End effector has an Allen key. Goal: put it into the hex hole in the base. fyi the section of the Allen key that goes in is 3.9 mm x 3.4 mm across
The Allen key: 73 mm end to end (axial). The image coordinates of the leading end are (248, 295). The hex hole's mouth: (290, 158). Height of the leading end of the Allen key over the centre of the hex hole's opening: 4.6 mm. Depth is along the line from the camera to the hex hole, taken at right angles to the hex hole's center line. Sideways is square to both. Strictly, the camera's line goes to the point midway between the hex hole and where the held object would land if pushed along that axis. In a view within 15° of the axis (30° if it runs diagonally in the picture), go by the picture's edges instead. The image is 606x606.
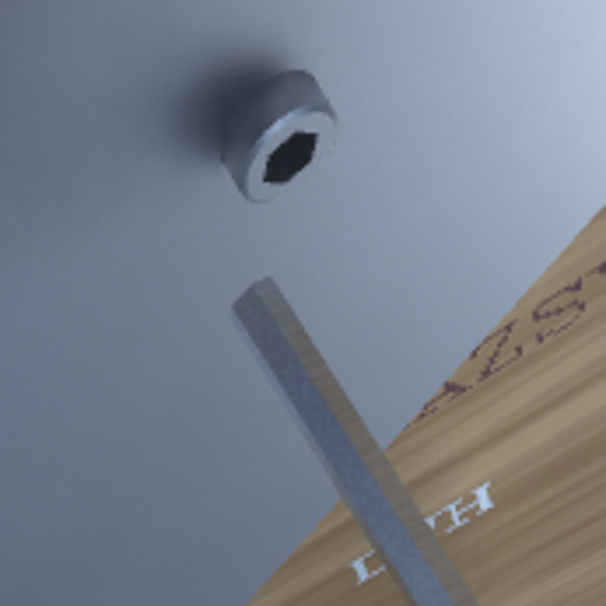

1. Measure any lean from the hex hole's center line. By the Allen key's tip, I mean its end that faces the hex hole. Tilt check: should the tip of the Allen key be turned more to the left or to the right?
right
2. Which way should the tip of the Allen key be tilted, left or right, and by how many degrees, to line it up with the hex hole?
Right, 1.6 degrees
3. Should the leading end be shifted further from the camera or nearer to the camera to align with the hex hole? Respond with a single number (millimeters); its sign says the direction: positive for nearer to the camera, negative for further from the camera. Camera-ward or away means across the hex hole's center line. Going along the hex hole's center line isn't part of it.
4.5
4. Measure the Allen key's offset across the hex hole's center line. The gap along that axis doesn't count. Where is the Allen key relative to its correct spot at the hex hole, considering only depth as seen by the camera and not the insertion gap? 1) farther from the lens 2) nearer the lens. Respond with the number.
1
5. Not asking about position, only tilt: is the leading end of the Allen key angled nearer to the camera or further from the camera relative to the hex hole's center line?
nearer
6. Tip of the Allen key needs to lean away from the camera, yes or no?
Yes
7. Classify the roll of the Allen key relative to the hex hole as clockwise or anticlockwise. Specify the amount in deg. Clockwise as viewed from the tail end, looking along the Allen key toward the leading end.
anticlockwise, 13.3 degrees
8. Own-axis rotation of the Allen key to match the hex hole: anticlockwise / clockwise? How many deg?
clockwise, 13.3 degrees
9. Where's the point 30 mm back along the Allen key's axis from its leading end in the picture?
(430, 584)
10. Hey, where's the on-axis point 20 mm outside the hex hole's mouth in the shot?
(391, 324)
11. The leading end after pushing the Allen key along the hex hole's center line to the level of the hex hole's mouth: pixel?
(228, 259)
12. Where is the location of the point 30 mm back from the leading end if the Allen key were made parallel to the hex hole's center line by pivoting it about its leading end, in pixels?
(393, 553)
